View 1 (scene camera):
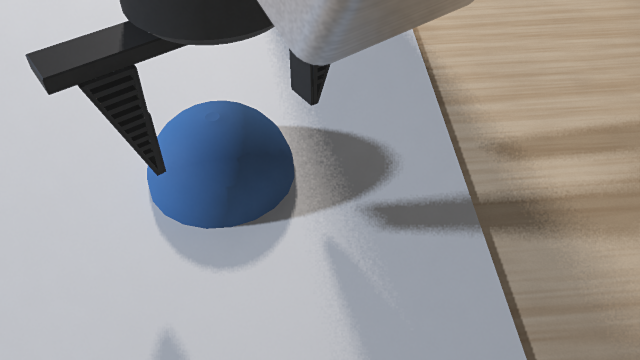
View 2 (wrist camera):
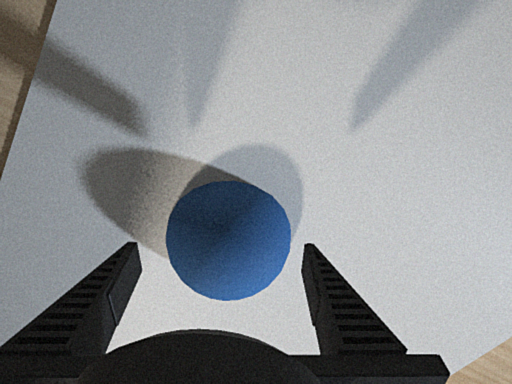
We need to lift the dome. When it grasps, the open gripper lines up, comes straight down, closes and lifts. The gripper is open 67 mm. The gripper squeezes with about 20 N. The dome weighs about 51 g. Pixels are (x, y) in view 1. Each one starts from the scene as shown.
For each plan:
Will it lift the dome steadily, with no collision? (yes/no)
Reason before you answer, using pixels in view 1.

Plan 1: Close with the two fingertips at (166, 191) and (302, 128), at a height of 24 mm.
Way in: clear.
The fingers overlap it by 9 mm from their tips.
They meet a corner or a slope.
That's too steep for friction to hold.
Answer: no

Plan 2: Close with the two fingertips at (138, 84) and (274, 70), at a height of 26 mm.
Way in: clear.
Between the pads: nothing. They close 13 mm to the side of it.
Answer: no
